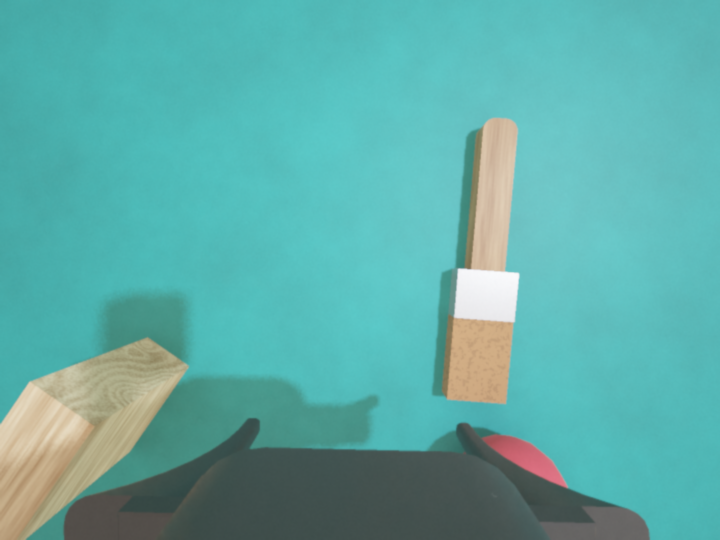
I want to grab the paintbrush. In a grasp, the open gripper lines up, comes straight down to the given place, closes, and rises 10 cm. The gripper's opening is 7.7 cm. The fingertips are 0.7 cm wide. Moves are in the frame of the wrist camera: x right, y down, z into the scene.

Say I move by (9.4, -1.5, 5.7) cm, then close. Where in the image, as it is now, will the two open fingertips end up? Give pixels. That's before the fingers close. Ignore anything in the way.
(457, 353) and (596, 356)

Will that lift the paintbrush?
No

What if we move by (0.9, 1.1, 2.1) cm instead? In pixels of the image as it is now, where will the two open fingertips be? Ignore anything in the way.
(292, 429) and (462, 433)

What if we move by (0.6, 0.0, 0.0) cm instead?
(276, 425) and (472, 430)

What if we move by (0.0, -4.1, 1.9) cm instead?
(272, 315) and (444, 319)

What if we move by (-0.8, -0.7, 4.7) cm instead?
(270, 371) and (416, 375)
